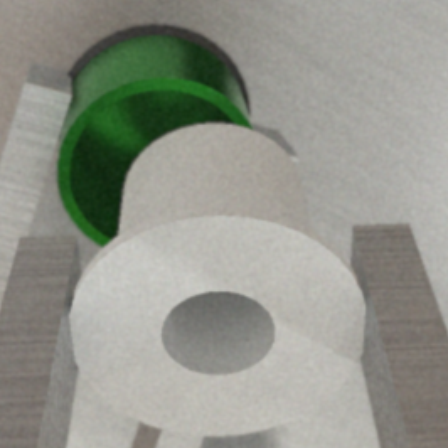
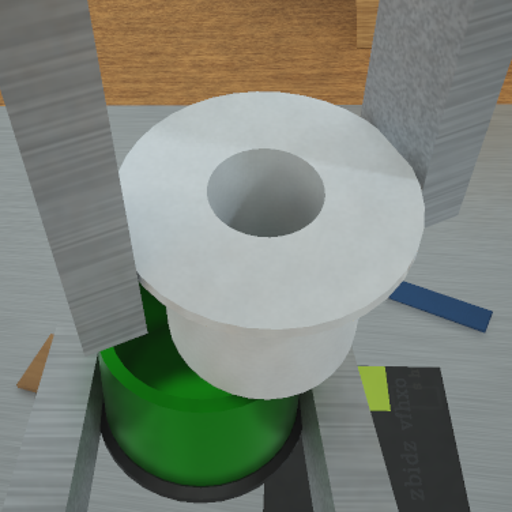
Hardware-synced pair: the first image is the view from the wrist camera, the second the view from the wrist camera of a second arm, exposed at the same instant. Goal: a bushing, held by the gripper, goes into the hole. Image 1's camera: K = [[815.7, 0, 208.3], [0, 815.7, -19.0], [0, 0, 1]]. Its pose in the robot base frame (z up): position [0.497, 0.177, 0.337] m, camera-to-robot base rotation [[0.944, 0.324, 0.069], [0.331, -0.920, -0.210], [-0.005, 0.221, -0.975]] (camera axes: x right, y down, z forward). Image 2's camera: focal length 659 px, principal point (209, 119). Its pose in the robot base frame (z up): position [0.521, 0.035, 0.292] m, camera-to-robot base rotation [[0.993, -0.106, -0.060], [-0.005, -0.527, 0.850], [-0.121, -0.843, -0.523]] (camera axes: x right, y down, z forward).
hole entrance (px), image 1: (160, 172)
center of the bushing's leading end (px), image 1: (213, 199)
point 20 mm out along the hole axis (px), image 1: (167, 239)
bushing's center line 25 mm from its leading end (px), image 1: (217, 311)
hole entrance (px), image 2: (201, 315)
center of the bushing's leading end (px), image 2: (261, 307)
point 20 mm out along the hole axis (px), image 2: (202, 228)
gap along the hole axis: 3.1 mm
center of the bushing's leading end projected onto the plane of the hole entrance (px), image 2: (260, 319)
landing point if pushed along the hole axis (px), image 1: (211, 189)
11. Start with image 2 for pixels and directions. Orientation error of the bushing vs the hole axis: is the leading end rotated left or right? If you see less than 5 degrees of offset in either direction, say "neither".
neither
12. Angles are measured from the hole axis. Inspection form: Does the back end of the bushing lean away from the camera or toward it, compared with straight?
The back end leans 9° toward the camera.
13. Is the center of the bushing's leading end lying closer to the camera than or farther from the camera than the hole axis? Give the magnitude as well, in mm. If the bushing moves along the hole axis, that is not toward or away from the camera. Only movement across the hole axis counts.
closer, 0.1 mm
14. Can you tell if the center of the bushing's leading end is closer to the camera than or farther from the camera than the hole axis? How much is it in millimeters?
closer, 0.1 mm
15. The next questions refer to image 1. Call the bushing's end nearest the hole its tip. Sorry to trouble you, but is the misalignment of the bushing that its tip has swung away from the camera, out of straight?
No
